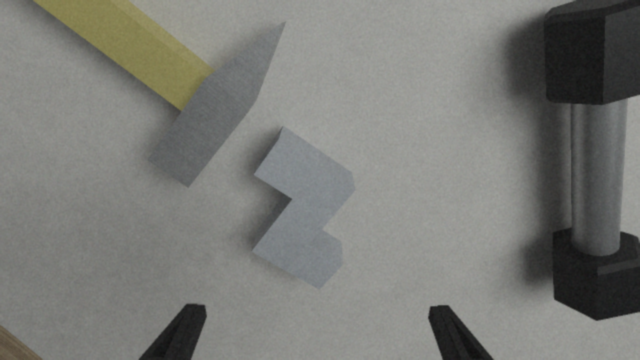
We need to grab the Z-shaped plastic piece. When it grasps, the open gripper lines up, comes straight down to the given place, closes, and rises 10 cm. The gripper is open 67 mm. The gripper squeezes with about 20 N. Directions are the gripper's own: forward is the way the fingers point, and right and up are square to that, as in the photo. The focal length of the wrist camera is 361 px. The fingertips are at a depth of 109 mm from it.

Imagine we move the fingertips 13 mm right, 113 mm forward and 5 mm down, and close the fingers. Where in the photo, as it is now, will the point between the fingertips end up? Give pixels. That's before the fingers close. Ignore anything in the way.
(340, 173)

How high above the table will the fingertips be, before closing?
17 mm

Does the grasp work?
No.

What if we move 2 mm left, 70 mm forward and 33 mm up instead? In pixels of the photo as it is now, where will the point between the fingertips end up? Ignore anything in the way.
(314, 133)

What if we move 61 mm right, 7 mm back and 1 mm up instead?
(531, 329)

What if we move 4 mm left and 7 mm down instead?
(303, 327)

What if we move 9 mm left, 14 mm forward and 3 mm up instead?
(290, 270)

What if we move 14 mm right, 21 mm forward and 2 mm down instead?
(356, 270)

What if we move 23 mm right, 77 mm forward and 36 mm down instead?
(361, 253)

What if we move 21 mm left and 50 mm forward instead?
(269, 222)

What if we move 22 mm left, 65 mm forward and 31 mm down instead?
(273, 259)
